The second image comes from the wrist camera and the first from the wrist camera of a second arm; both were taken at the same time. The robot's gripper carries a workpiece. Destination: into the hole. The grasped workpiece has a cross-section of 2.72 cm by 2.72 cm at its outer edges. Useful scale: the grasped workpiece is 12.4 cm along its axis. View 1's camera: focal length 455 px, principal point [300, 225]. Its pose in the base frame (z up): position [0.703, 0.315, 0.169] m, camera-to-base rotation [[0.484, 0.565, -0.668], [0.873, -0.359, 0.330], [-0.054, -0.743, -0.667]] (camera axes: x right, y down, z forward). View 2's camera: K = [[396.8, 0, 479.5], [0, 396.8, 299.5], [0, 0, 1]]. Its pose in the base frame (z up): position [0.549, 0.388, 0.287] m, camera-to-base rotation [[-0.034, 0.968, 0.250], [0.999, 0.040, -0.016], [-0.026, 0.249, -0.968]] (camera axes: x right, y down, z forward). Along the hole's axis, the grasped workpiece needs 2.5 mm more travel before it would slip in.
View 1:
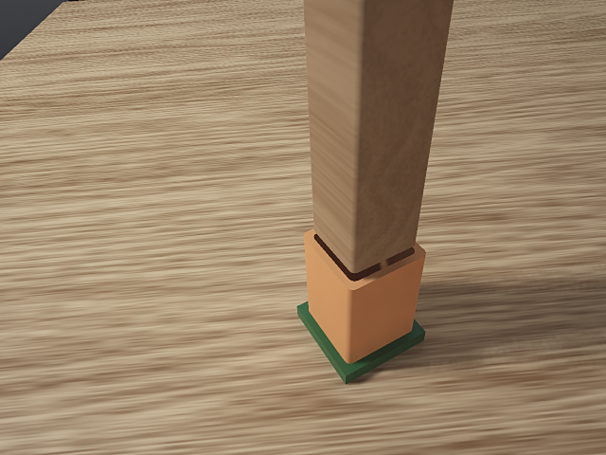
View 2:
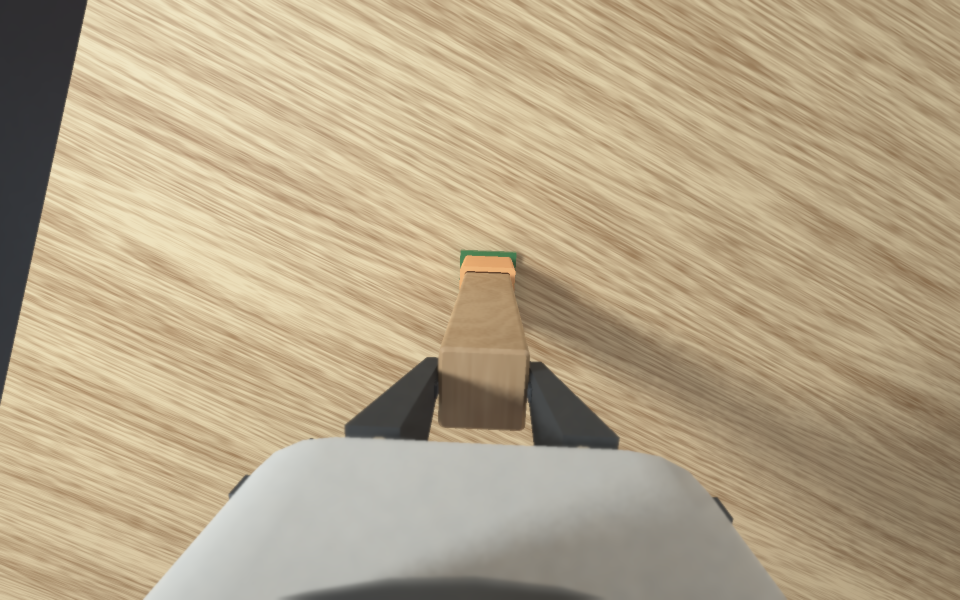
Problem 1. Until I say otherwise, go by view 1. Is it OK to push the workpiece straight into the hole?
Yes. It's lined up and straight, so push it straight in.
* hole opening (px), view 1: [362, 243]
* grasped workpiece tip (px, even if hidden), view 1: [363, 238]
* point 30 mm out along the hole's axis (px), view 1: [366, 176]
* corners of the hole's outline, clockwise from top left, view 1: [311, 235], [371, 209], [417, 252], [352, 283]
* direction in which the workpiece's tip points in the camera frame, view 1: [0.05, 0.74, 0.67]
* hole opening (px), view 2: [486, 294]
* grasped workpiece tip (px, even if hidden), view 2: [486, 295]
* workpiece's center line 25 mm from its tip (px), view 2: [486, 305]
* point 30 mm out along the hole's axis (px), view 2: [486, 307]
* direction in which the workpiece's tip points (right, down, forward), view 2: [0.03, -0.25, 0.97]
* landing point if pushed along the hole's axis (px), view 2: [486, 294]
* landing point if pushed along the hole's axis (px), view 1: [362, 243]
